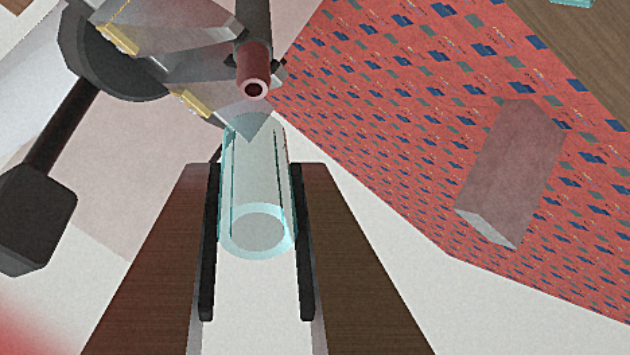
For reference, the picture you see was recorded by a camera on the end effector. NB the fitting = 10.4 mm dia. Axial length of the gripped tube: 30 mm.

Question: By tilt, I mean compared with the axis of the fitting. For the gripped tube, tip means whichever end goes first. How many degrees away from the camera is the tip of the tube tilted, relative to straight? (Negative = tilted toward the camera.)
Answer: 6°
